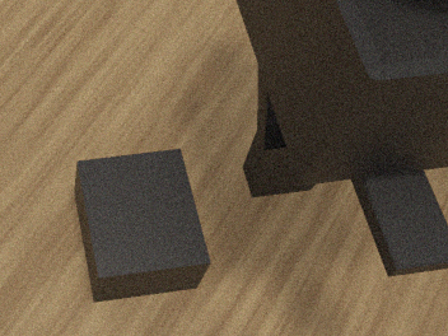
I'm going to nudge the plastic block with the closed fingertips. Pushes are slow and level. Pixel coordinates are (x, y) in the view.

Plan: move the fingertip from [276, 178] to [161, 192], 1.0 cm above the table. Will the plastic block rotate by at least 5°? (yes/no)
yes
